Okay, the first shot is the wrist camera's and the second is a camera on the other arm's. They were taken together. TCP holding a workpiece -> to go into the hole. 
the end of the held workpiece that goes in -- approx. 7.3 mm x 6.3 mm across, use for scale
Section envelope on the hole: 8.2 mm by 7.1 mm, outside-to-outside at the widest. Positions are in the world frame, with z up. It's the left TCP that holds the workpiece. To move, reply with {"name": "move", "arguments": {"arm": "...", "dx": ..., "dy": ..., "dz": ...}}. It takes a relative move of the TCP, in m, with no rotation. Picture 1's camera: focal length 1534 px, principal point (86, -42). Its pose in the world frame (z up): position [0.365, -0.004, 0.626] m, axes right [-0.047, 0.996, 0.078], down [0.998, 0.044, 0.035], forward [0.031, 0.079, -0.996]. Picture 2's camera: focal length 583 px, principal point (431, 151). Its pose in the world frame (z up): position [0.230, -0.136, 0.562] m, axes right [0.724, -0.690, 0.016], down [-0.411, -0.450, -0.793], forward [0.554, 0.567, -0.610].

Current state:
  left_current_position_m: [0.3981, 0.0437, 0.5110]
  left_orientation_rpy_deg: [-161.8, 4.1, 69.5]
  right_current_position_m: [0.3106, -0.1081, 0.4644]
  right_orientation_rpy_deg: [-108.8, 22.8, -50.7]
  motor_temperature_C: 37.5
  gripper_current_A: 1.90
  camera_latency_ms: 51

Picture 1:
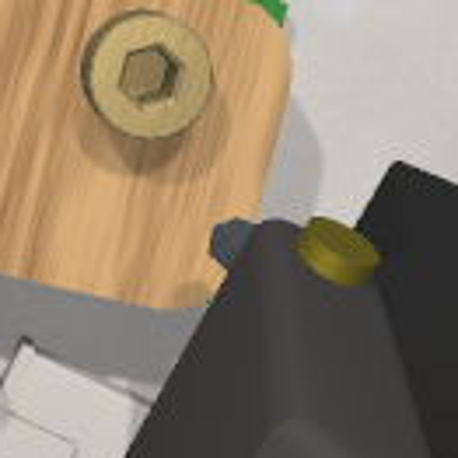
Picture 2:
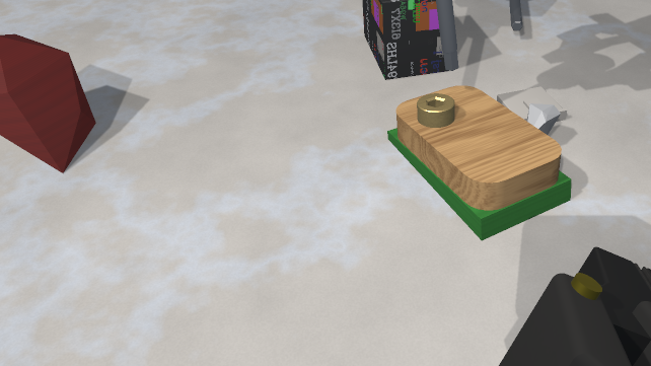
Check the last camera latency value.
51 ms

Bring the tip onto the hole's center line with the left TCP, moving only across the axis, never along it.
{"name": "move", "arguments": {"arm": "left", "dx": -0.0213, "dy": -0.0108, "dz": 0.0011}}
